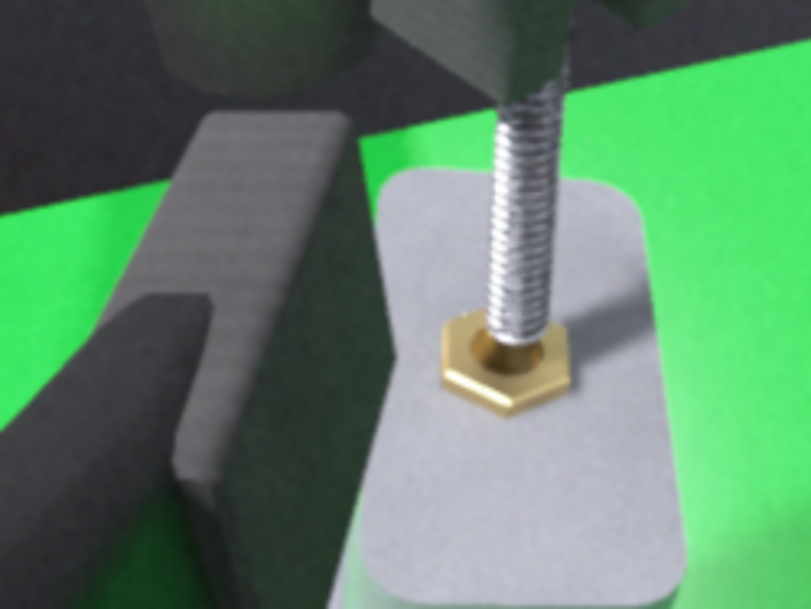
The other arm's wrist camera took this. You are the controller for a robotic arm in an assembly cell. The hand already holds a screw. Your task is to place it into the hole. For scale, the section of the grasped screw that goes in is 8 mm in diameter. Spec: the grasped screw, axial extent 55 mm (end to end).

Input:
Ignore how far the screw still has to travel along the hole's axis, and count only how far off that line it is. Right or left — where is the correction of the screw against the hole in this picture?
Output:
Left

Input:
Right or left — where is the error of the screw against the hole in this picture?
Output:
Right

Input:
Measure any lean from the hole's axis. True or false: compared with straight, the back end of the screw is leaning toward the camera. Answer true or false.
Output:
false

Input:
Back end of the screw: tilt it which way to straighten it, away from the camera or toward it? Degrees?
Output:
Toward the camera, 6°

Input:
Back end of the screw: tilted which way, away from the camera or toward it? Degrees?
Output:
Away from the camera, 6°

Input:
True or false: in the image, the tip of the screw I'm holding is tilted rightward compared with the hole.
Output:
True

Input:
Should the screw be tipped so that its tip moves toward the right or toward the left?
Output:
Its tip should move toward the left.
